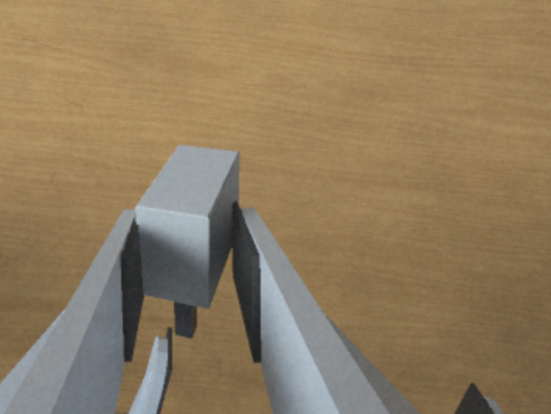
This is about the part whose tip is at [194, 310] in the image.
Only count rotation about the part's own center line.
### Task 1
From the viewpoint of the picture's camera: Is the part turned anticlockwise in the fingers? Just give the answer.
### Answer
No

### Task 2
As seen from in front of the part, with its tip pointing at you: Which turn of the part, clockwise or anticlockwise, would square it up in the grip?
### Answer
Clockwise

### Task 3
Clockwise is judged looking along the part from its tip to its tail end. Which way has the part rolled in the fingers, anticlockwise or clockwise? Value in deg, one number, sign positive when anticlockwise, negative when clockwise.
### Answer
+17
